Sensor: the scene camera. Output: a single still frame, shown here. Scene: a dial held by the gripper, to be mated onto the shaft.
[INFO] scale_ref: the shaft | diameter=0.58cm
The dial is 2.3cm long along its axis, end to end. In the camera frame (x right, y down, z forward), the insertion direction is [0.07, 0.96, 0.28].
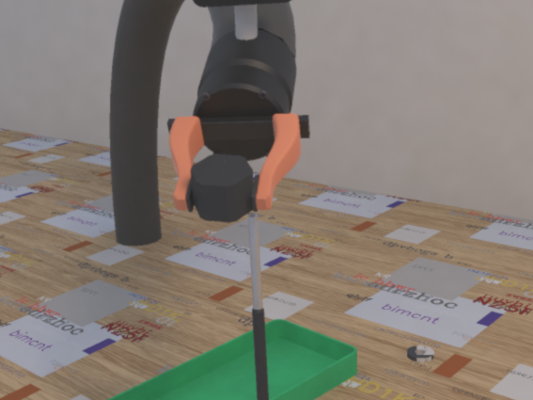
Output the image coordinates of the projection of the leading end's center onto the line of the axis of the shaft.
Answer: [251, 197]
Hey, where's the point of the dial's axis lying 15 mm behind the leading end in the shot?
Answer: [222, 182]
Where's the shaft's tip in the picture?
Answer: [252, 214]
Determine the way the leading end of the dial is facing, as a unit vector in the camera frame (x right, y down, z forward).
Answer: [0.07, 0.83, 0.56]
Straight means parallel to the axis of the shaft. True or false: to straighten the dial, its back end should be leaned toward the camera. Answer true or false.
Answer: false
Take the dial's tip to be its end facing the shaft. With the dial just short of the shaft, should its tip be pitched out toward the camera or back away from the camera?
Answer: Out toward the camera
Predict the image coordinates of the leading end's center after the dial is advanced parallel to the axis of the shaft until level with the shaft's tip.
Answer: [225, 222]
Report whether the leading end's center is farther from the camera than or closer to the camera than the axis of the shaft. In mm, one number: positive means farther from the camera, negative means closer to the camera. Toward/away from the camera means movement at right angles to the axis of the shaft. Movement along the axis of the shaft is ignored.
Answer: -13
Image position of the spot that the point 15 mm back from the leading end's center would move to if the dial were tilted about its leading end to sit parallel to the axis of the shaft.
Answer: [222, 179]
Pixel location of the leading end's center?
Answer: [224, 205]
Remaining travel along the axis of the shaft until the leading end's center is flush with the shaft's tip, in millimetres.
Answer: 10 mm
